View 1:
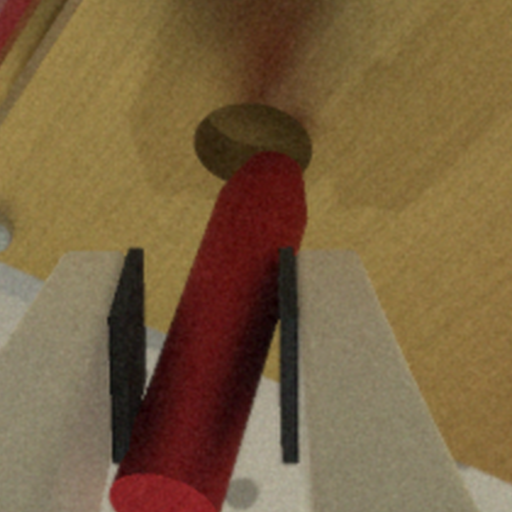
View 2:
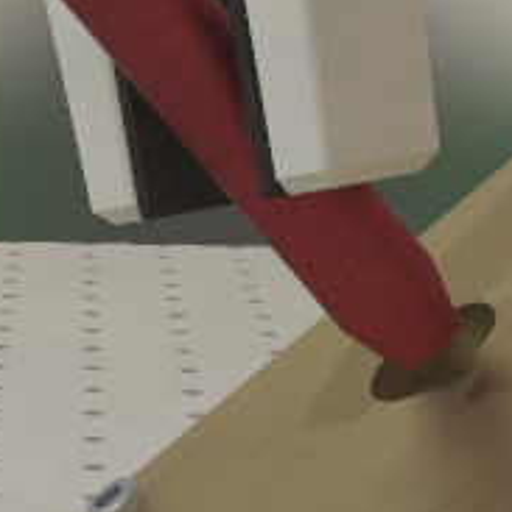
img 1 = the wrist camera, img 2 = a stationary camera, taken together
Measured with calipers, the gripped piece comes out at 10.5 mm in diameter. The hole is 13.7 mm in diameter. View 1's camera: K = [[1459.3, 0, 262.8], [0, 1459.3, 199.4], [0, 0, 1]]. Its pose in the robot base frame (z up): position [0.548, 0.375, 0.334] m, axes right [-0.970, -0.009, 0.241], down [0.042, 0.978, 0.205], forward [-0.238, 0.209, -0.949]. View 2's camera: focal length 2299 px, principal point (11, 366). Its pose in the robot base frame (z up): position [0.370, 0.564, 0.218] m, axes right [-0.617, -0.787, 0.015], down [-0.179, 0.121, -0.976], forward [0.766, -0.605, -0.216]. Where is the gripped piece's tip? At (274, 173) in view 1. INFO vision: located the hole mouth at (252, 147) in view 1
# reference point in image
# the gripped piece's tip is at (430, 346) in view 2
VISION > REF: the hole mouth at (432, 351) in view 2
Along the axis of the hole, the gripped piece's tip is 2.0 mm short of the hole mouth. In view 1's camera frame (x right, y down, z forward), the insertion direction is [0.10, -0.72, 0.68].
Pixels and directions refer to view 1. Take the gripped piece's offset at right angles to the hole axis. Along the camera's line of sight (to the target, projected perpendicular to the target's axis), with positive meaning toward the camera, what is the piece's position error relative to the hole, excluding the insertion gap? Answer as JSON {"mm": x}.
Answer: {"mm": -1.7}
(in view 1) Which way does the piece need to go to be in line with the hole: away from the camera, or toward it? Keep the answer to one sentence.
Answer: It needs to go toward the camera.
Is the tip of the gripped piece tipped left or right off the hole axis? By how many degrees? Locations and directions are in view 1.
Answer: Right, 7.4°
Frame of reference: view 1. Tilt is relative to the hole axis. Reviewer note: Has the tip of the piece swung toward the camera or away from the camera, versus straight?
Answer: The tip has swung 1.9° away from the camera.
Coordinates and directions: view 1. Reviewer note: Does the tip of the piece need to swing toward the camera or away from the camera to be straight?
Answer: The tip needs to swing 1.9° toward the camera.
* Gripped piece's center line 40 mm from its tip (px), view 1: (181, 452)
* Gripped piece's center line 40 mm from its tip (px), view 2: (148, 10)
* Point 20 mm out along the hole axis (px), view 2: (307, 188)
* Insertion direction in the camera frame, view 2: [0.61, 0.74, 0.29]
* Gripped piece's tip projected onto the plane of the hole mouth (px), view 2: (442, 361)
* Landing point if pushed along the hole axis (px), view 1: (276, 161)
